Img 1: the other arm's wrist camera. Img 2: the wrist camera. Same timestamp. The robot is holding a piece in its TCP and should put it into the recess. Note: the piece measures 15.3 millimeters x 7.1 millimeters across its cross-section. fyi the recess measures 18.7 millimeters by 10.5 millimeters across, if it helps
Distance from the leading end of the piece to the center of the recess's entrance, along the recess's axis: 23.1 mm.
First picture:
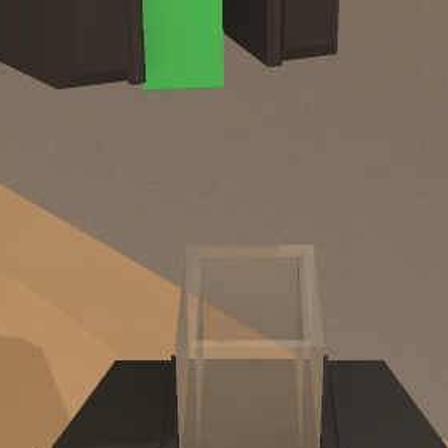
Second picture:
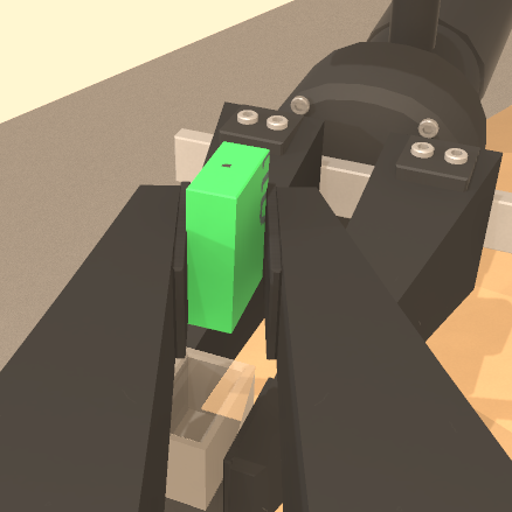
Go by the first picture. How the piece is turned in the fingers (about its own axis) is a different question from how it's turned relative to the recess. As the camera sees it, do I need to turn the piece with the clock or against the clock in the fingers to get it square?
against

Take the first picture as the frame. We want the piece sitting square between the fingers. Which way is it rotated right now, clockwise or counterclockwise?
Right now it's rotated clockwise, by 18°.

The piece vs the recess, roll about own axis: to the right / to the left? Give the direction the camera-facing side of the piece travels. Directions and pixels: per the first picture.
Right

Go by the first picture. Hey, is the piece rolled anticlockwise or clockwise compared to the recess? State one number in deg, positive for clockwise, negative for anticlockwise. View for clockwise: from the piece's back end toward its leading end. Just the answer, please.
-4

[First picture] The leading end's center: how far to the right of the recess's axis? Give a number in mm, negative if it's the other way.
-6.2

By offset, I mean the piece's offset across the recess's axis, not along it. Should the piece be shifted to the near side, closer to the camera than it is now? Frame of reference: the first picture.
Yes
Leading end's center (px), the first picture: (181, 62)
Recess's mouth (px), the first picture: (249, 292)
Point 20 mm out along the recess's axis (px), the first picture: (249, 100)
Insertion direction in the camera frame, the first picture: [0.00, 0.81, 0.58]
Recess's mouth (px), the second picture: (193, 394)
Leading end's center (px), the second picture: (225, 300)
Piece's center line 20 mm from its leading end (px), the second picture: (228, 186)
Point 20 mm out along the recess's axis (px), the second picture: (192, 301)
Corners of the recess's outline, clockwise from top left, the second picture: (188, 354), (242, 369), (199, 439), (141, 421)
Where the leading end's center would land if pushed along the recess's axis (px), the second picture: (223, 410)
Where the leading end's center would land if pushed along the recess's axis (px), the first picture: (189, 285)
